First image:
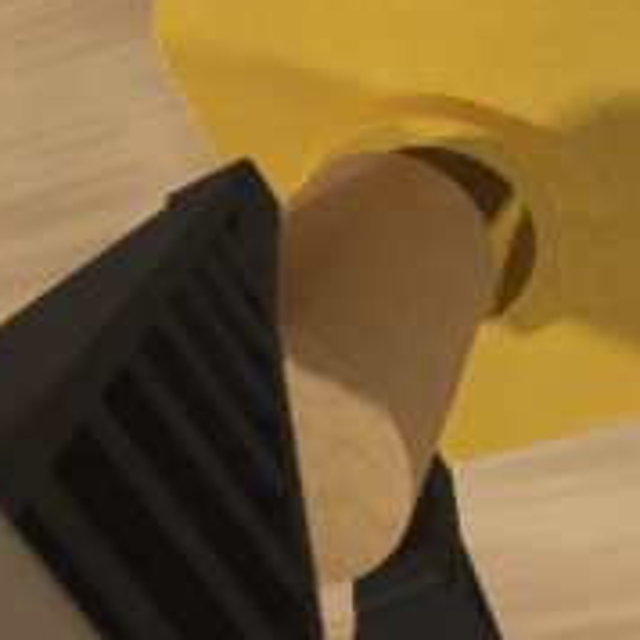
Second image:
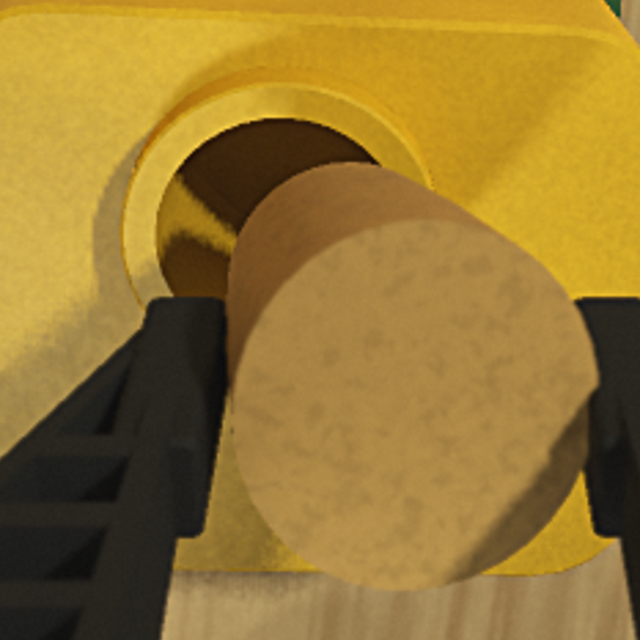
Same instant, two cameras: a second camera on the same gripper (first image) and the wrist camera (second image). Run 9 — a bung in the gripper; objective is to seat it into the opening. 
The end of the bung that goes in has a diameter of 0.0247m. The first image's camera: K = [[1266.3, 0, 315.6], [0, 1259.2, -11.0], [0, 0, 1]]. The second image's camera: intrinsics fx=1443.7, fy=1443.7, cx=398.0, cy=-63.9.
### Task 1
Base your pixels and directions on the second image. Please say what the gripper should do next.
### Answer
Tilt the bung's back end 7° left and 11° farther from the camera, pivoting on its leading end. Move the bung 7 mm left. Then guide it straight in.
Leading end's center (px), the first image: (391, 246)
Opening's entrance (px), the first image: (425, 242)
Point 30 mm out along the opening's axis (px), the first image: (401, 420)
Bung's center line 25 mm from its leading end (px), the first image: (302, 385)
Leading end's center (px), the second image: (346, 280)
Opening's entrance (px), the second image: (280, 236)
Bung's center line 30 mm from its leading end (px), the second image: (407, 384)
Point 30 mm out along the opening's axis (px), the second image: (269, 388)
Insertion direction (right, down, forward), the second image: [-0.05, -0.20, 0.98]
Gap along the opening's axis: 10 mm
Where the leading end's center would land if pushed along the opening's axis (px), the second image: (345, 236)
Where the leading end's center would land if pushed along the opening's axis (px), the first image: (400, 197)
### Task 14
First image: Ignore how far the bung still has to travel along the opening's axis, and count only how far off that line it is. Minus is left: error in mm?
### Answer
-4 mm
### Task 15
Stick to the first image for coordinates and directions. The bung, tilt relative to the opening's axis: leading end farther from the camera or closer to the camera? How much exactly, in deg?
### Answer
Farther, 1°
